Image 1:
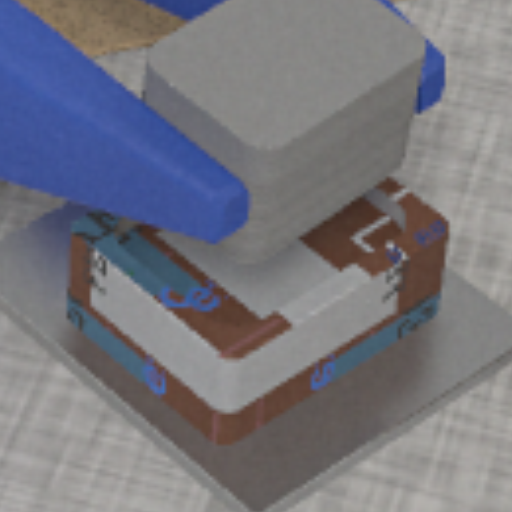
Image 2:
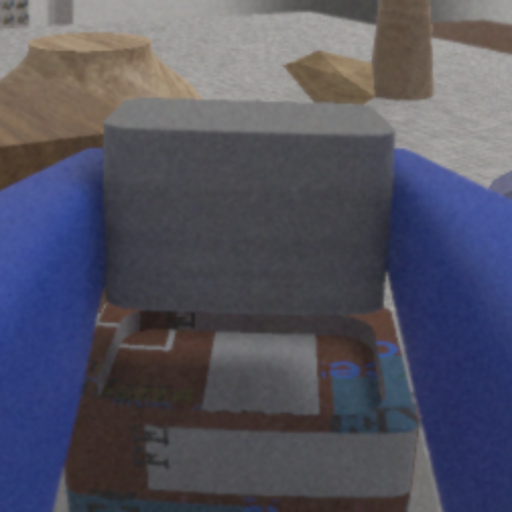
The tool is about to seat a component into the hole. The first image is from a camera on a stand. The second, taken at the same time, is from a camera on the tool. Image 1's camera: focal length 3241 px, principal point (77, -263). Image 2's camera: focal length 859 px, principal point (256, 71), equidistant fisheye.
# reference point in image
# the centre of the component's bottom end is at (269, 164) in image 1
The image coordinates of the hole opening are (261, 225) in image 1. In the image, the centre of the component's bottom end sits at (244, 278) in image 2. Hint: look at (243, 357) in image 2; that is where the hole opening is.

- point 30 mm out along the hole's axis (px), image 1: (275, 76)
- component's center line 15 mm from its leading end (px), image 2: (247, 177)
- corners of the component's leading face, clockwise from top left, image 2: (126, 245), (362, 251), (388, 315), (99, 307)
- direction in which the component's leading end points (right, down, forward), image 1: [-0.08, 0.79, 0.61]
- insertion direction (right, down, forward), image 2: [-0.02, 0.98, 0.18]
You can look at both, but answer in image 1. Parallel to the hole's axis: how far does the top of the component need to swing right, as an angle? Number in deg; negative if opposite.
-2.8
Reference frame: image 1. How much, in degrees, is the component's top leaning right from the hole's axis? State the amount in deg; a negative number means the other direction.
2.8
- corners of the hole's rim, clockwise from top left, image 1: (98, 229), (288, 121), (422, 221), (231, 337)
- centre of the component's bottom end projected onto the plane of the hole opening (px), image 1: (263, 227)
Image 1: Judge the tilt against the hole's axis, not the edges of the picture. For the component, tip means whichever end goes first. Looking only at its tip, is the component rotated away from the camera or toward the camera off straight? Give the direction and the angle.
Away from the camera, 3.5°
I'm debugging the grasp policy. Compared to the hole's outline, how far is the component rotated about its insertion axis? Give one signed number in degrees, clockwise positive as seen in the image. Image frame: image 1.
-2.9°
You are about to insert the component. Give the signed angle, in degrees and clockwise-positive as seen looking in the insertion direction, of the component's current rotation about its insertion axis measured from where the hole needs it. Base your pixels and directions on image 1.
-2.9°
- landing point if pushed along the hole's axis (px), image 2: (243, 355)
